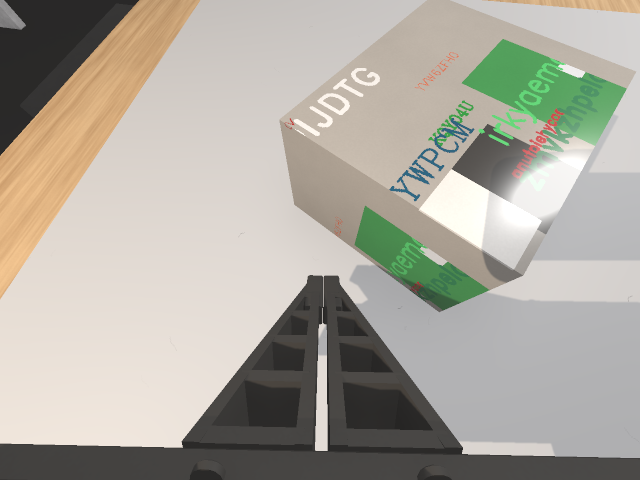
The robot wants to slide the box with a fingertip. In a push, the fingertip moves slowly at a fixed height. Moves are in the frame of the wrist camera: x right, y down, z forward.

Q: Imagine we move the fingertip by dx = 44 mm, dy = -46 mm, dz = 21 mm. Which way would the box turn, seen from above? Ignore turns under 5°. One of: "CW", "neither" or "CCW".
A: neither
